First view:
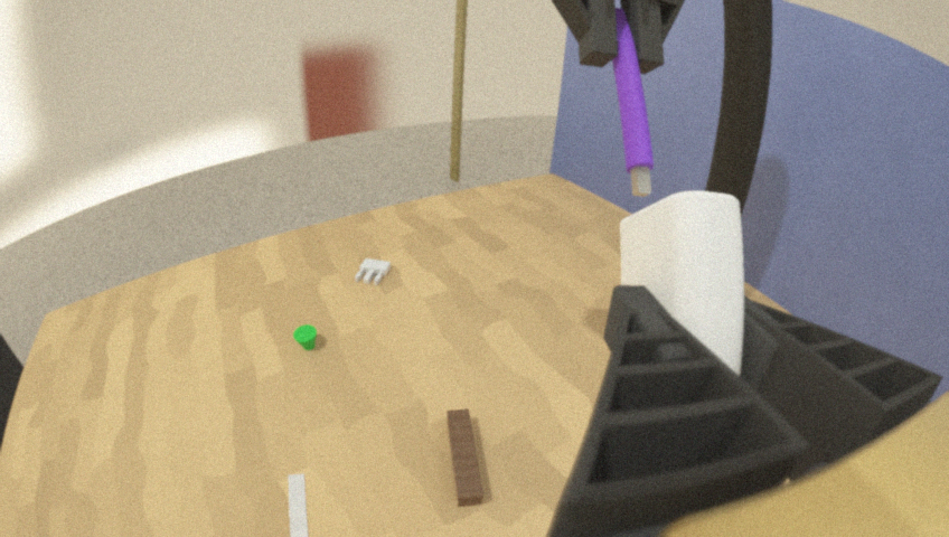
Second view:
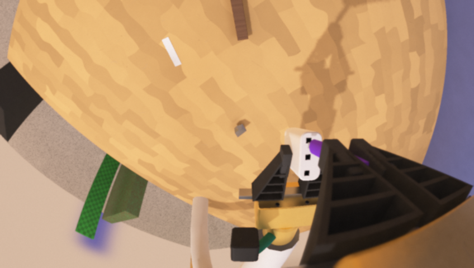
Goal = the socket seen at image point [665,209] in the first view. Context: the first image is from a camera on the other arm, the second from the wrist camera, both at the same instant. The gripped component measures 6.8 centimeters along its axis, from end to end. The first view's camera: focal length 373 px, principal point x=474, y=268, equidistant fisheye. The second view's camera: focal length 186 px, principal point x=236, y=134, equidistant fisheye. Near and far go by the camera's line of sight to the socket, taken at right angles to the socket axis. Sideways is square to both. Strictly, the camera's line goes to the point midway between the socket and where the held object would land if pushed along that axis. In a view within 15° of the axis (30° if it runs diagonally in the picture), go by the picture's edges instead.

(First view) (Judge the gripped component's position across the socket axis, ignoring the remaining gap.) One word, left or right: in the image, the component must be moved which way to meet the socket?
right
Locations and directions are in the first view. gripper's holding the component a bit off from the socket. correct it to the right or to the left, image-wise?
to the right
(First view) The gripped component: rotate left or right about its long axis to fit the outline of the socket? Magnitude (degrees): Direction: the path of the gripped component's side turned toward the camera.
Can't tell exactly from this view: probably between 19.0 deg left and 18.0 deg right. A closer look or another angle would help.
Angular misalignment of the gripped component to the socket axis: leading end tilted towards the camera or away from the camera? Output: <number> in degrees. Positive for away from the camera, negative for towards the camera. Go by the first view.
0.0
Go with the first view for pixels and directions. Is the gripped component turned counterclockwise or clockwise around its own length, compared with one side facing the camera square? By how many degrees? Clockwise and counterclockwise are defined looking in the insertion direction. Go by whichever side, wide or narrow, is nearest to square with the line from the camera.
Can't tell exactly from this view: probably between 11.0 deg counterclockwise and 48.0 deg counterclockwise. A closer look or another angle would help.
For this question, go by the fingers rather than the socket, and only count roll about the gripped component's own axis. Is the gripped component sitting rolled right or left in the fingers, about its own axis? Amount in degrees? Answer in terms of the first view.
Can't tell exactly from this view: somewhere between 17.0 deg left and 20.0 deg right. A closer look or another angle would help.
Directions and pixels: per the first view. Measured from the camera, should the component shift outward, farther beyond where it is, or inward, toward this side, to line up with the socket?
Inward
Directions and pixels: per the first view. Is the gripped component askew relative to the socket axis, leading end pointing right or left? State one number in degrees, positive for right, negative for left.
0.0
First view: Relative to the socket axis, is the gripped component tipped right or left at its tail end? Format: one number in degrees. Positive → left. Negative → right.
0.0
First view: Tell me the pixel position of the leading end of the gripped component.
x=642, y=194
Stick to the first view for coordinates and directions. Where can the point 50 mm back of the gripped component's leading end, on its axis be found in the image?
x=622, y=50
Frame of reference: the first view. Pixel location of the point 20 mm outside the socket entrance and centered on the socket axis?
x=657, y=137
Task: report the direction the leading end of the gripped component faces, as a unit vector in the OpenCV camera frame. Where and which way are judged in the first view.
[-0.01, 1.00, -0.06]
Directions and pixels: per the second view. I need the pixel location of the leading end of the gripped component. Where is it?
x=310, y=145
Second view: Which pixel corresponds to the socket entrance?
x=307, y=157
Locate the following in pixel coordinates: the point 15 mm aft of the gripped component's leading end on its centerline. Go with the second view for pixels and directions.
x=317, y=148
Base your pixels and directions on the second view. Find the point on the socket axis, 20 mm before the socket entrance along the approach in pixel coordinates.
x=317, y=163
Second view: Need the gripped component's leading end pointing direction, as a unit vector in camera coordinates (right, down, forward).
[0.02, -0.09, 1.00]
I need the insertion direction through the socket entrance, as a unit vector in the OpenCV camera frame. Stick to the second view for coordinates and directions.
[0.02, -0.09, 1.00]
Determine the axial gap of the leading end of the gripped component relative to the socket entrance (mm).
6.6 mm
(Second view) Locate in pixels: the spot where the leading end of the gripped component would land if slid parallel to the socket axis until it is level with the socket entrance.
x=307, y=143
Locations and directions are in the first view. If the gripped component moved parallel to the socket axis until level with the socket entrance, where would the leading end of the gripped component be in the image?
x=643, y=217
